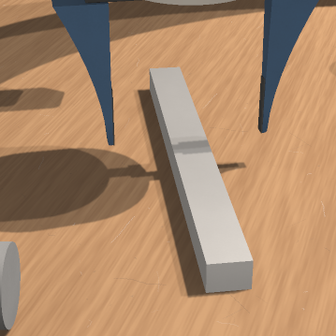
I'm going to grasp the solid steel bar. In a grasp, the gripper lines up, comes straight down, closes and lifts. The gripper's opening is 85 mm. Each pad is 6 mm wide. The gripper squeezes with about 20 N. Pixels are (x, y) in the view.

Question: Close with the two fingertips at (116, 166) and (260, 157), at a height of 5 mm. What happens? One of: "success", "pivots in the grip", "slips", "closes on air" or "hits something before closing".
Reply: success
